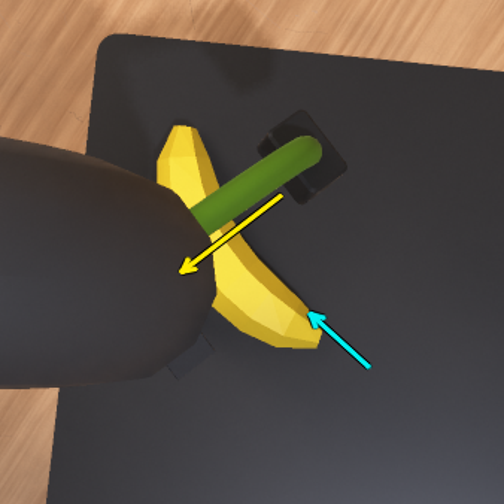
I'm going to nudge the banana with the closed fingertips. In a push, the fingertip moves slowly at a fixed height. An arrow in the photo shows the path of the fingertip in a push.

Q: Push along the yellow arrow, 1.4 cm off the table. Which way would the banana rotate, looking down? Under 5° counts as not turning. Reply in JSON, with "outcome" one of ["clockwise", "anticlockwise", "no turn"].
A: {"outcome": "anticlockwise"}
